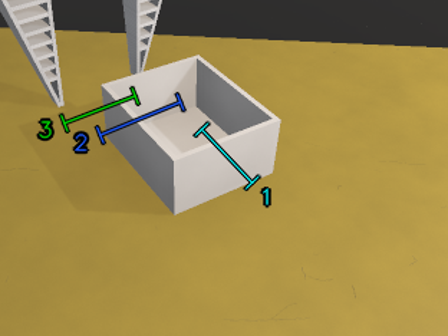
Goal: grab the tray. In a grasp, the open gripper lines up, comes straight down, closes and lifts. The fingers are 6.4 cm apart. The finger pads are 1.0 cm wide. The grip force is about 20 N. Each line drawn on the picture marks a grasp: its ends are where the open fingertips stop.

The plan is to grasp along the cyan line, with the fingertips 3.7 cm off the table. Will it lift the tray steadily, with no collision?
Yes.
